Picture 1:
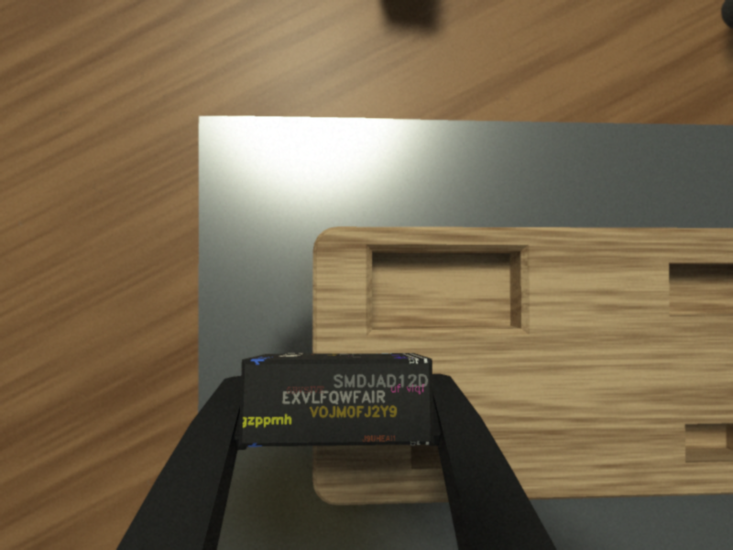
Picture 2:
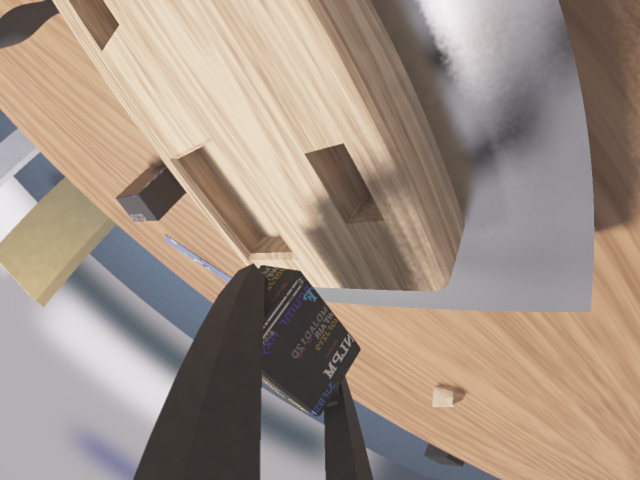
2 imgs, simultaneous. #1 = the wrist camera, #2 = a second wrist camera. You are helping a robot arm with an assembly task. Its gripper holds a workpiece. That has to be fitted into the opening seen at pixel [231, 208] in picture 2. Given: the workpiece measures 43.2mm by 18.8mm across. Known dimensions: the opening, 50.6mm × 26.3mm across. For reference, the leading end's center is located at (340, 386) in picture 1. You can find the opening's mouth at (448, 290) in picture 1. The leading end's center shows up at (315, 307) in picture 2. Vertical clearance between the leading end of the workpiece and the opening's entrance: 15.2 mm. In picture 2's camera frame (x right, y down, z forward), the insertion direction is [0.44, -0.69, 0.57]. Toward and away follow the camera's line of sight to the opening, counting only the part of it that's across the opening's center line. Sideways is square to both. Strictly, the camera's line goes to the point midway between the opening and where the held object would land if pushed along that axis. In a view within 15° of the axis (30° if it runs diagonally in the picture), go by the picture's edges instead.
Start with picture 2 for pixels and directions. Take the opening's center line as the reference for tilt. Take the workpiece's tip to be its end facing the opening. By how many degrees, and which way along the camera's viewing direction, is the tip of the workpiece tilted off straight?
6° toward the camera
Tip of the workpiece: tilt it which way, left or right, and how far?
3° to the left
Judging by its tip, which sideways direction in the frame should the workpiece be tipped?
Left
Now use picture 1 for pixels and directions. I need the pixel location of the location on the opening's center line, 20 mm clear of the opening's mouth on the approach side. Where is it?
(465, 291)
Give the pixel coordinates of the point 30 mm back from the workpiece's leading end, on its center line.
(337, 402)
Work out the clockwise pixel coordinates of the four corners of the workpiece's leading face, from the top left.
(270, 356), (410, 356), (411, 415), (268, 416)
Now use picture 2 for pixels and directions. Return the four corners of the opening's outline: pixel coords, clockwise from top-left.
(173, 162), (210, 144), (291, 255), (248, 256)
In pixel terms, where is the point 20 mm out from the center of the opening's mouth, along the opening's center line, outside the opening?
(198, 246)
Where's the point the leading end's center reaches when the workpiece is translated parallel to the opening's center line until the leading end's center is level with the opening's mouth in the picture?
(333, 274)
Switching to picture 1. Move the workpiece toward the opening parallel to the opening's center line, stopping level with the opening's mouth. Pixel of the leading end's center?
(341, 374)
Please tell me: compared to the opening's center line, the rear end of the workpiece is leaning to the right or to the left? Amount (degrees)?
Left, 1°
